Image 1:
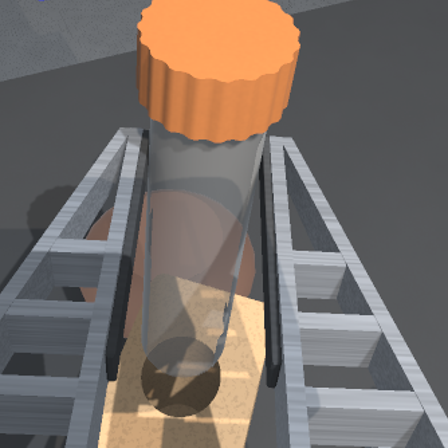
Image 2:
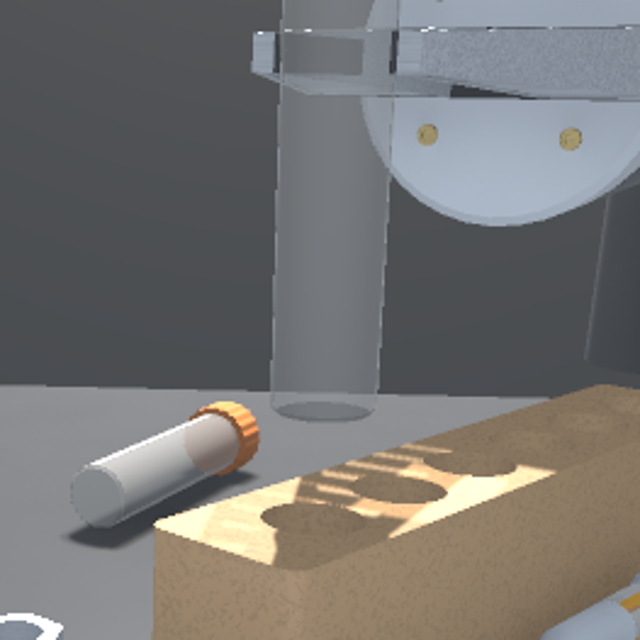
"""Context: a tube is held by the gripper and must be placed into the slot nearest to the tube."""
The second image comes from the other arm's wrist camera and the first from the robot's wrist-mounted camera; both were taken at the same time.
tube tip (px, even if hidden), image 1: (183,336)
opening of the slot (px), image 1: (181,374)
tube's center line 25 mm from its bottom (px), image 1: (191,272)
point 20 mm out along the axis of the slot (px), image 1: (184,332)
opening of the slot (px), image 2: (313,518)
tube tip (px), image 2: (323,411)
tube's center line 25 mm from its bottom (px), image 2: (329,269)
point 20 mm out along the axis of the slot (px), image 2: (320,412)
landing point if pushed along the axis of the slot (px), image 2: (316,517)
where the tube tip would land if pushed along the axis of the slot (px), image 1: (180,379)

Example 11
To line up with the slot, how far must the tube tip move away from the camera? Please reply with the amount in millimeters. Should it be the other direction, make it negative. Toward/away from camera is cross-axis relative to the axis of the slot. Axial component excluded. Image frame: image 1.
1

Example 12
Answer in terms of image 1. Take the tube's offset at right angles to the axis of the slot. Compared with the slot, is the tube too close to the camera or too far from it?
Too close

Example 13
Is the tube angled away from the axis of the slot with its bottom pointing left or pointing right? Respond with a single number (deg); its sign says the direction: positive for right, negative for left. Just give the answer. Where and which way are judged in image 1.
-1
